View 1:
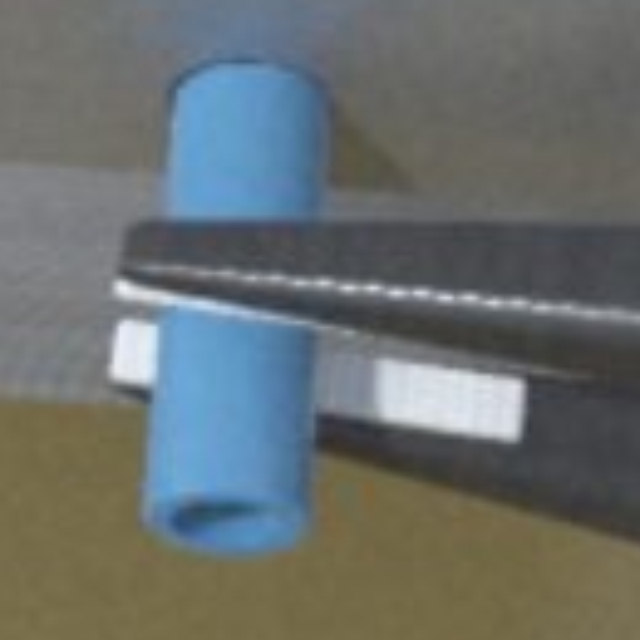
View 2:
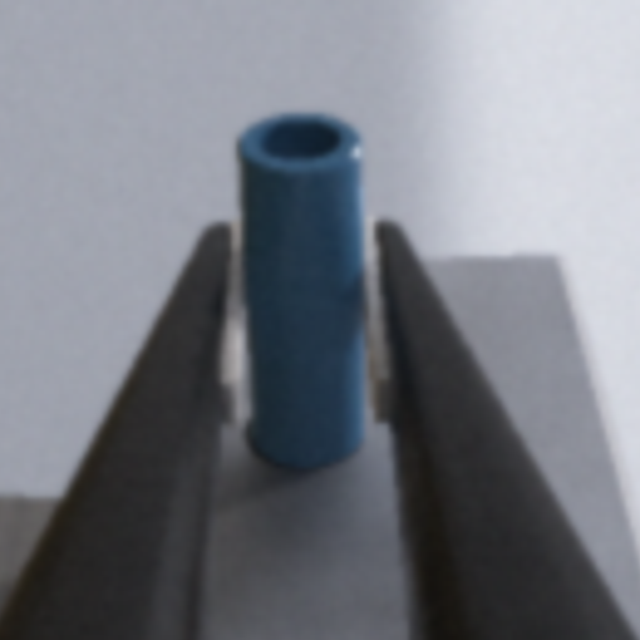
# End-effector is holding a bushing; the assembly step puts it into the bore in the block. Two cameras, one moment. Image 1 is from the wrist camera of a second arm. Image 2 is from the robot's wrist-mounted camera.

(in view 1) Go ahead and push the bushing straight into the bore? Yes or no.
Yes. It's lined up and straight, so push it straight in.
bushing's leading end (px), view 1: [251, 104]
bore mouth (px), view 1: [249, 104]
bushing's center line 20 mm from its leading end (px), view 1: [235, 374]
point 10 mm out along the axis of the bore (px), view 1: [241, 235]
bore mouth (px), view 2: [304, 431]
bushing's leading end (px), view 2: [308, 430]
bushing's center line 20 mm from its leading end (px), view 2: [302, 246]
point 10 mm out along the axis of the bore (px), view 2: [302, 343]
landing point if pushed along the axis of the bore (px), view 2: [308, 432]
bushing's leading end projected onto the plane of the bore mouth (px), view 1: [251, 102]
